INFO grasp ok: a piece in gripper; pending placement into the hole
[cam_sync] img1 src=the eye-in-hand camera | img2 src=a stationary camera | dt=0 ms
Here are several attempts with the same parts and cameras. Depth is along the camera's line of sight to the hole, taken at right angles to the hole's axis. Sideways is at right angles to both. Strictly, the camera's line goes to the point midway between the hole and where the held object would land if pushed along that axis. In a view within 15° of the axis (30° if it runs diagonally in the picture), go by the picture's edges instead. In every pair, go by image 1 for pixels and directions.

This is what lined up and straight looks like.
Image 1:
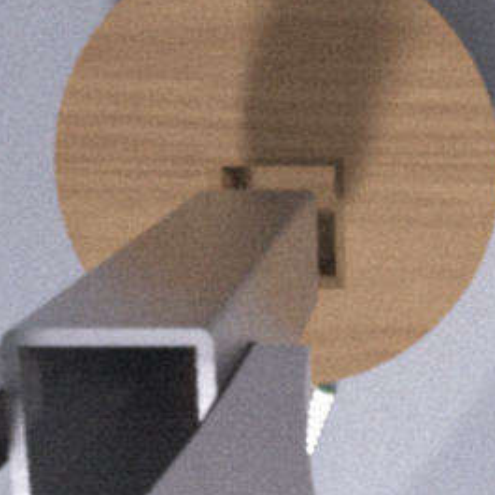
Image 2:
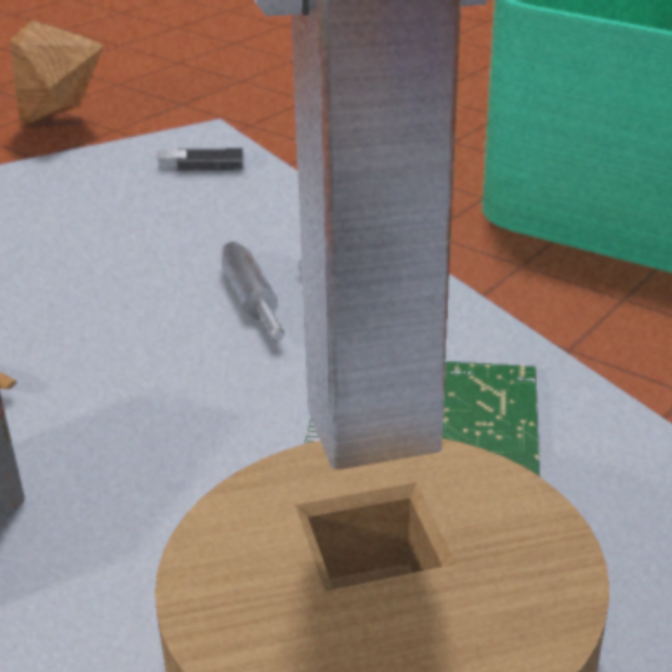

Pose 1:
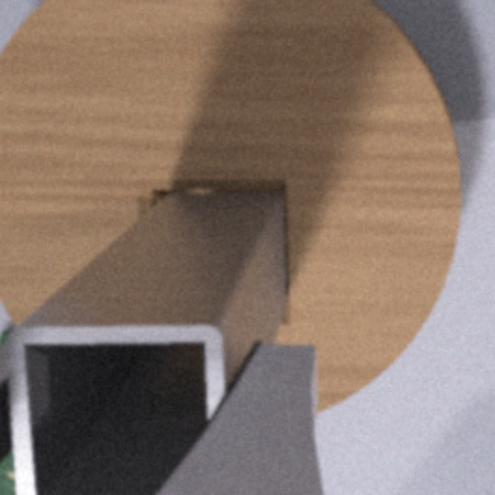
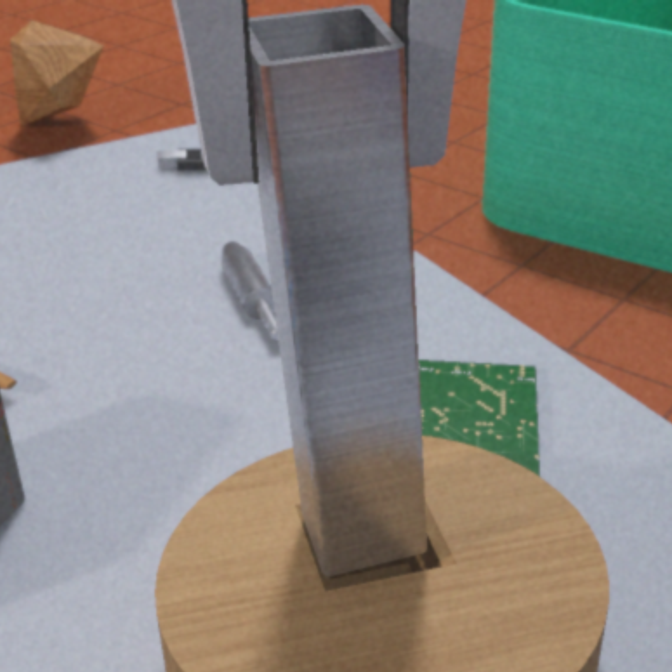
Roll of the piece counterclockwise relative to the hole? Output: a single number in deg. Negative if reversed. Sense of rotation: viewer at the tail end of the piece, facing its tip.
0
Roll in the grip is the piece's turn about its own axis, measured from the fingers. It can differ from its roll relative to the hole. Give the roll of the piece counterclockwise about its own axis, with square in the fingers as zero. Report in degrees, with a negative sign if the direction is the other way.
0
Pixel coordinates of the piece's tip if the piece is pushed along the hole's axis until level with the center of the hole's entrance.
(227,250)
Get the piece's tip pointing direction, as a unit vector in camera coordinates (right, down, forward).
[-0.07, -0.22, 0.97]

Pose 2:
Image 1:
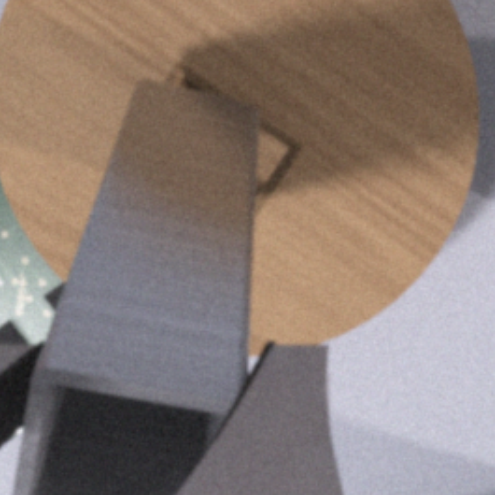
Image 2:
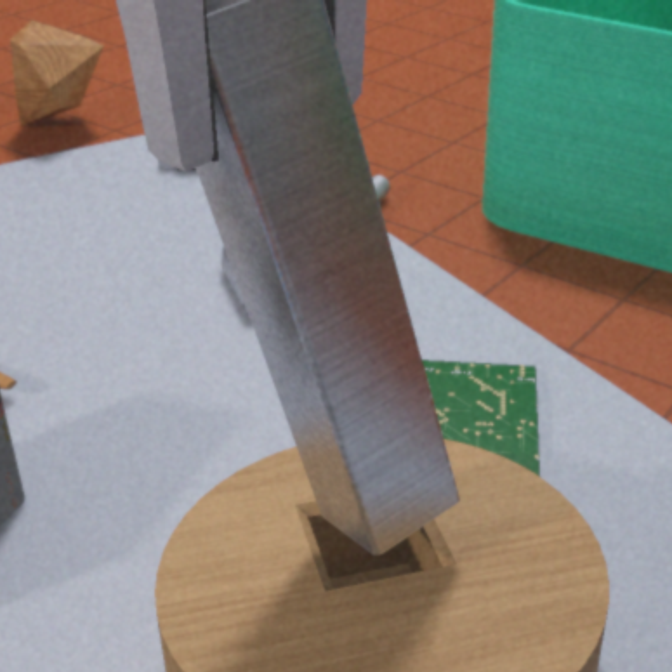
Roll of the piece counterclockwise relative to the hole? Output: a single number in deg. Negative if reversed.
+19
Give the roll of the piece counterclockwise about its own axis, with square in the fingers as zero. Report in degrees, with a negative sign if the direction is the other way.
-16
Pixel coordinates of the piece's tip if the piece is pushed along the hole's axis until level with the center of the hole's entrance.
(197,144)
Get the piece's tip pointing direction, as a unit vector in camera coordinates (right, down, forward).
[-0.12, -0.44, 0.89]

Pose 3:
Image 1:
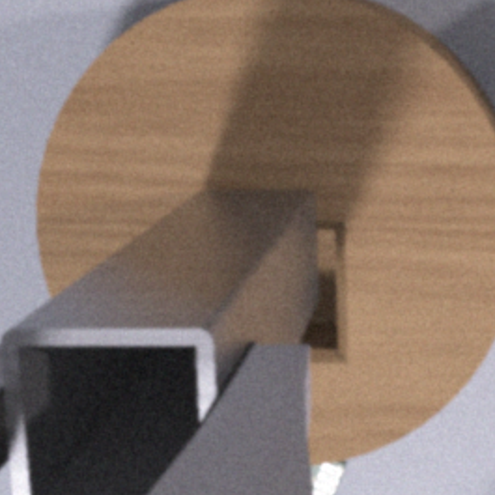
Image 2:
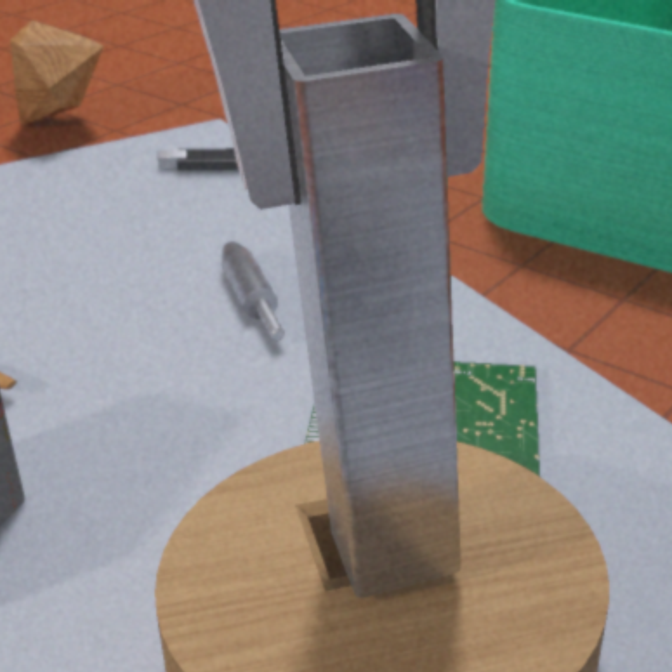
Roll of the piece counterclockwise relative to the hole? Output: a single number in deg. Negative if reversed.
0
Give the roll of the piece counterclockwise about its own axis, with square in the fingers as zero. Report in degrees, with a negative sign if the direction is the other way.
0
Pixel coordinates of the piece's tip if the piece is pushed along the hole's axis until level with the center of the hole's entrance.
(261,245)
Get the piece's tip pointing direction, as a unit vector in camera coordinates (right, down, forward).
[0.00, -0.23, 0.97]

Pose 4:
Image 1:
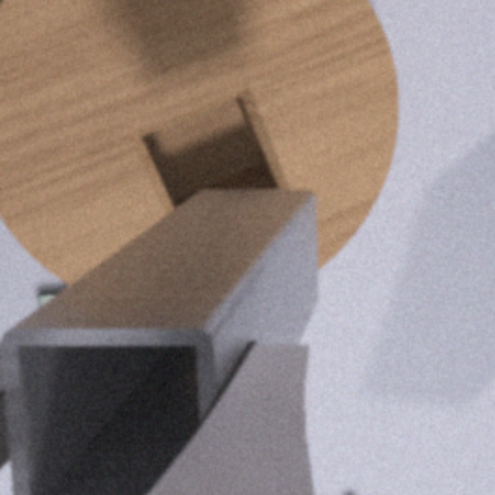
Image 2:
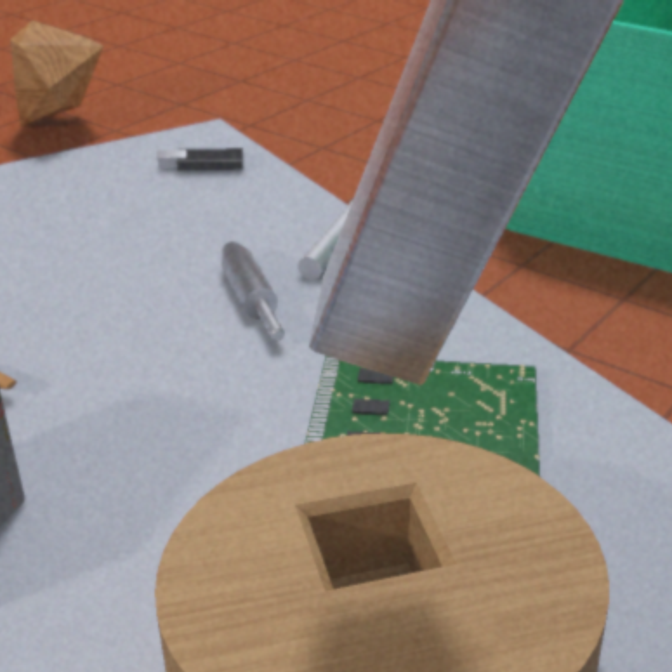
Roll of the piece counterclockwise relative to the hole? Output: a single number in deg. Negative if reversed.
-20
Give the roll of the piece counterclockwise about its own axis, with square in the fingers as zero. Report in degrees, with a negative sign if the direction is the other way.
0
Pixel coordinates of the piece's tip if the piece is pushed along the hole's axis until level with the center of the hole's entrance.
(213,166)
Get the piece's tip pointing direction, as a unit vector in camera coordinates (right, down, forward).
[0.00, -0.23, 0.97]
